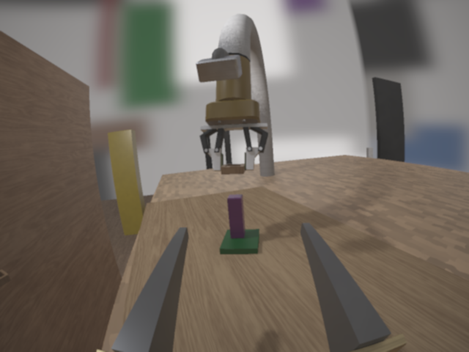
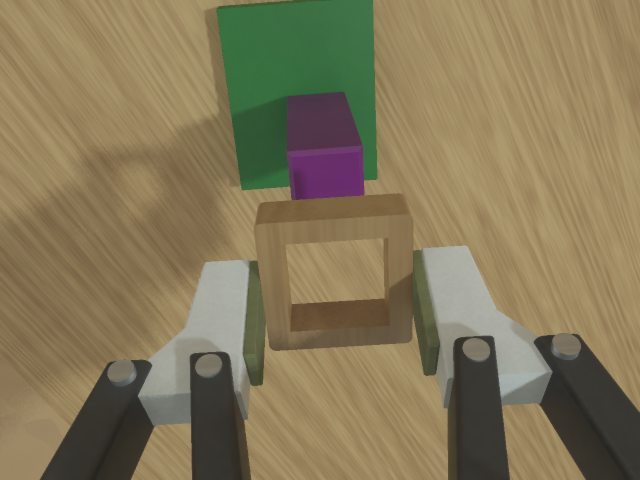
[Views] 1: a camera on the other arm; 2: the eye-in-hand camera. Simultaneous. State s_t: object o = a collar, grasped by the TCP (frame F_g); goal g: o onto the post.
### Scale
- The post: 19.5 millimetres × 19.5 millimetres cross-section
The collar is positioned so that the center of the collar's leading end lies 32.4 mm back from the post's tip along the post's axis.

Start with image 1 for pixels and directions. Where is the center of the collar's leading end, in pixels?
[233, 172]

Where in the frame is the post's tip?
[234, 196]

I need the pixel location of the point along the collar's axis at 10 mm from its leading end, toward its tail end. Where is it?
[233, 165]

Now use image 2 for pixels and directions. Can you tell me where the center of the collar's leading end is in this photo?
[335, 261]

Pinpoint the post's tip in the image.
[327, 185]

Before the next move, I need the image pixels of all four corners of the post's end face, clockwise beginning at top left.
[291, 157], [358, 151], [361, 212], [297, 217]

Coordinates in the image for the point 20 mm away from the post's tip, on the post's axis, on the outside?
[332, 218]

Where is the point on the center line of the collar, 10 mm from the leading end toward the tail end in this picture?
[337, 286]

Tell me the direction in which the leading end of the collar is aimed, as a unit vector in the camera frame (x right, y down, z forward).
[-0.01, -0.47, 0.88]

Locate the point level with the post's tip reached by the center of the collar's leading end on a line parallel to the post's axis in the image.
[327, 201]

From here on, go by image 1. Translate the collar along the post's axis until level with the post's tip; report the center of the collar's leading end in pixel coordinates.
[235, 195]

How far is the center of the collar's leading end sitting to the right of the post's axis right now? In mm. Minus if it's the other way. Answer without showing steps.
1.0

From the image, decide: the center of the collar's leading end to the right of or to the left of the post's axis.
right

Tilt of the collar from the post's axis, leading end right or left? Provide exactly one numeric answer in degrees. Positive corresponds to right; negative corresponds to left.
-2

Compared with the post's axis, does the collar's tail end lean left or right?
right

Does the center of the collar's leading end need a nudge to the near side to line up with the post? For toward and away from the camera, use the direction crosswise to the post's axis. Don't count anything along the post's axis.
yes

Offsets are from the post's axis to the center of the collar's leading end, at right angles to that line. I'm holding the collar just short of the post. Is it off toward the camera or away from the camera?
It's off away from the camera.

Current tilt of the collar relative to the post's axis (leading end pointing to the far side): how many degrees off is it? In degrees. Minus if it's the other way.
0
